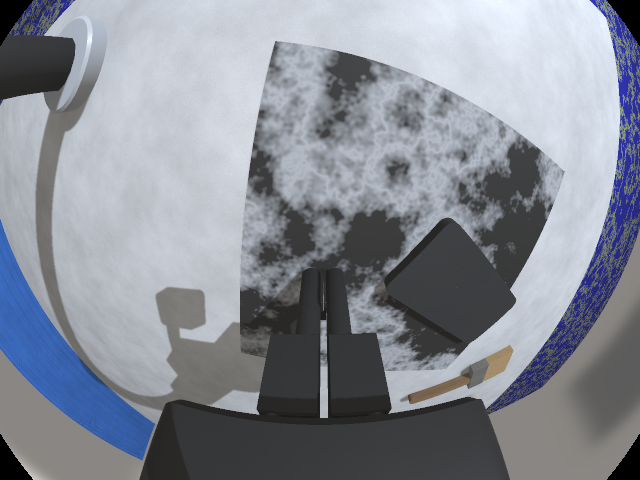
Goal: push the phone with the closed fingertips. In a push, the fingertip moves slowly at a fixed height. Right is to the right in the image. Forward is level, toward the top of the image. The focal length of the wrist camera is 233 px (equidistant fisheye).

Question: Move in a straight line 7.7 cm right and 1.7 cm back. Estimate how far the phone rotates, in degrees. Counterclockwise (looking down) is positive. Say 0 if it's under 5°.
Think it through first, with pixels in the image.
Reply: The push goes from [323, 276] to [417, 291].
In the image, it goes mostly right.
The center of mass is at [464, 295].
The push's line passes through the center of mass.
Pushing right, through the center of mass, slides it with almost no turn.
Answer: 0
